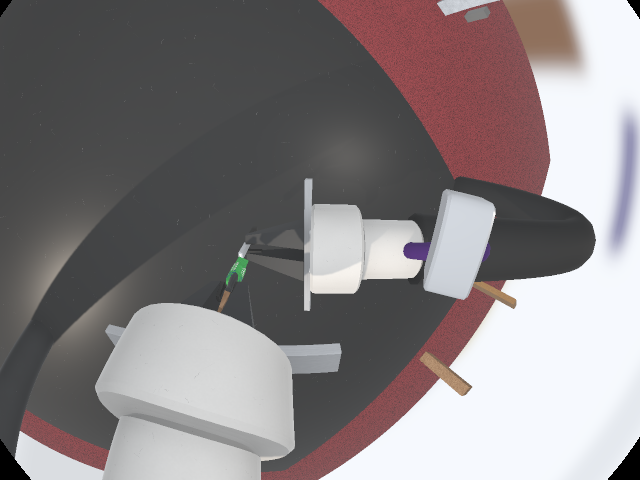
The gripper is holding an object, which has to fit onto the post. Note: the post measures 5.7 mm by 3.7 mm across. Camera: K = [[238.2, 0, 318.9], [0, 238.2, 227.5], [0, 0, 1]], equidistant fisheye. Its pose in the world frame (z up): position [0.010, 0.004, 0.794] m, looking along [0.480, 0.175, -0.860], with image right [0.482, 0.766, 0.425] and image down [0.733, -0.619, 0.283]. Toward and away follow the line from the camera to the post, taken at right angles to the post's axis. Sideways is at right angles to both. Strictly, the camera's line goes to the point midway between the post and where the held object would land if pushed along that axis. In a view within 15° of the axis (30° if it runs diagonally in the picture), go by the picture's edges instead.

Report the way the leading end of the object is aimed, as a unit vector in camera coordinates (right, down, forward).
[-0.10, -0.26, 0.96]
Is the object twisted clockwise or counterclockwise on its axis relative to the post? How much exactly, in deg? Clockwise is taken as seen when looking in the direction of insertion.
Clockwise, 25 deg
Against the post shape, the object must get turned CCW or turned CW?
CCW
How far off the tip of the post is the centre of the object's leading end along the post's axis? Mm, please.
11 mm
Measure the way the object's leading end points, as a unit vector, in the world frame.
[0.22, 0.25, -0.94]
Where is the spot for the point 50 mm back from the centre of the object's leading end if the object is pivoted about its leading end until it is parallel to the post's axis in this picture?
(225, 297)
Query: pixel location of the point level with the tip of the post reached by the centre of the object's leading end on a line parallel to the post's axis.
(244, 258)
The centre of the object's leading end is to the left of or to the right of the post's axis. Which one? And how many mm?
Right, 4 mm
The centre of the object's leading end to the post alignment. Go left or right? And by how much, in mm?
Left, 4 mm
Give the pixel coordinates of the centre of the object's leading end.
(241, 263)
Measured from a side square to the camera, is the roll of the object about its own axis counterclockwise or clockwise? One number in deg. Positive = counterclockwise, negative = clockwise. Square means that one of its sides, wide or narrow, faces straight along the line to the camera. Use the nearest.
4
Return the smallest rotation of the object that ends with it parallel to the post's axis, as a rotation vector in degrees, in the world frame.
[0, 0, 0]
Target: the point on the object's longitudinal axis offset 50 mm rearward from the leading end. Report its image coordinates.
(225, 297)
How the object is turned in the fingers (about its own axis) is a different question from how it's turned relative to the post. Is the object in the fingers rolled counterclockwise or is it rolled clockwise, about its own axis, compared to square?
Clockwise
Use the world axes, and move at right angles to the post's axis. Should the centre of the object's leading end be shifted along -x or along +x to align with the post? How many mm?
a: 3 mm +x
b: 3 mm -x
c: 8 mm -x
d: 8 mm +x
b
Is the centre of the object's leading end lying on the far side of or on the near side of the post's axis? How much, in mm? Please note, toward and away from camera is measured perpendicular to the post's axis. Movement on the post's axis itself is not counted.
0 mm
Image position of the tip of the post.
(240, 256)
